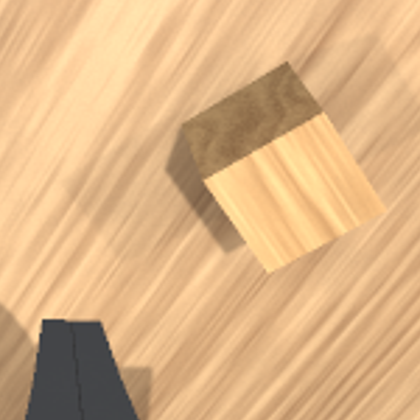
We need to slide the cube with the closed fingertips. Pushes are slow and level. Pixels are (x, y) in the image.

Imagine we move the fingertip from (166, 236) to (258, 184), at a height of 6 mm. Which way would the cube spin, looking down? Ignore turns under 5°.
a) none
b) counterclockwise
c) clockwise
b
